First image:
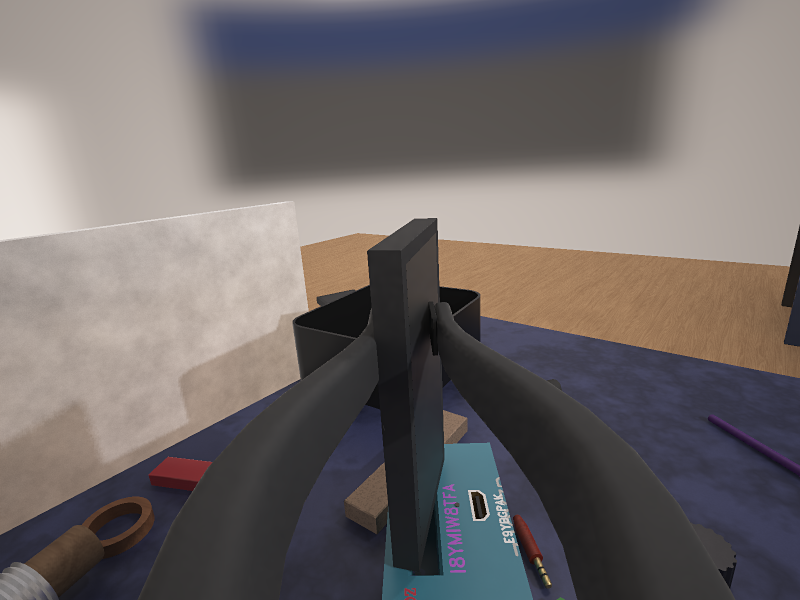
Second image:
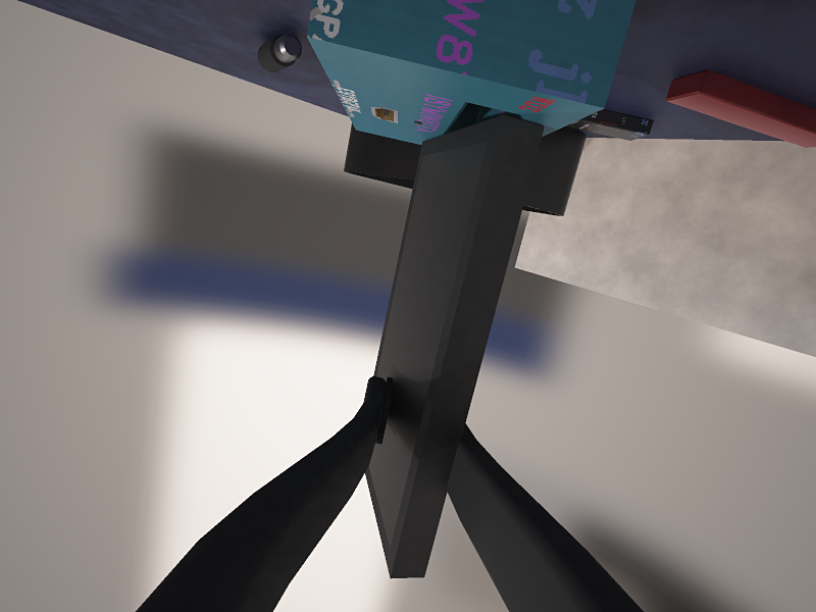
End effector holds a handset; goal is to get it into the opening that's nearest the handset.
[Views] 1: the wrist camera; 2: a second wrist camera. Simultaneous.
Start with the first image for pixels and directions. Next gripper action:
Twist the handset 13° counterclockwise, as seen from its rear end. Then push it straight in.

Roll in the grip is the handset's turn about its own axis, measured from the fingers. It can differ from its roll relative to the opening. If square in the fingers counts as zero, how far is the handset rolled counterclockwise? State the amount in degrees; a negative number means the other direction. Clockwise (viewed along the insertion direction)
-14
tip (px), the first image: (422, 505)
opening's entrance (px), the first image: (423, 506)
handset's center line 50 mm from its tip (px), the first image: (417, 399)
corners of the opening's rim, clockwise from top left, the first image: (411, 458), (432, 457), (440, 572), (411, 573)
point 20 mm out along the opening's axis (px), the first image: (421, 465)
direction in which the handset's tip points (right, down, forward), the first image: [0.06, 0.95, 0.31]
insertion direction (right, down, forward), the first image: [0.06, 0.95, 0.31]
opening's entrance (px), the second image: (469, 133)
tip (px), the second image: (469, 135)
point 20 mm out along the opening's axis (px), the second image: (451, 209)
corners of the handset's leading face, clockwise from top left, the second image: (422, 140), (504, 113), (544, 125), (449, 147)
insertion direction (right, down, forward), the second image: [0.21, -0.95, -0.22]
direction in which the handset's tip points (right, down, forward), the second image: [0.21, -0.95, -0.22]
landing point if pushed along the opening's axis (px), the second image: (469, 134)
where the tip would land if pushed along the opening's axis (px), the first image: (422, 506)
